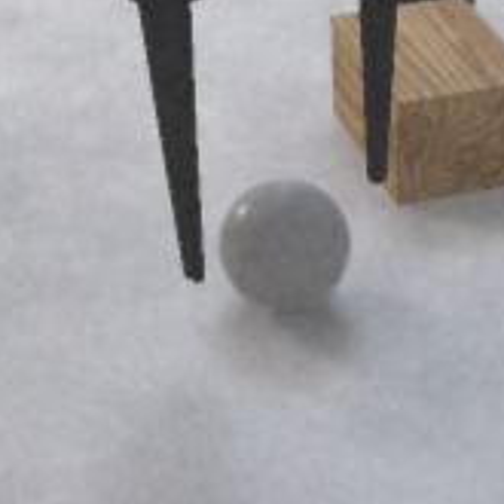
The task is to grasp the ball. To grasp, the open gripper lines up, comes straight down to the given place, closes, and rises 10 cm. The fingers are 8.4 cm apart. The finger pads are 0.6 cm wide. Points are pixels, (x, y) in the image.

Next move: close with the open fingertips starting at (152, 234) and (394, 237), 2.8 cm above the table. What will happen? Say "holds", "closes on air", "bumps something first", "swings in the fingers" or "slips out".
holds
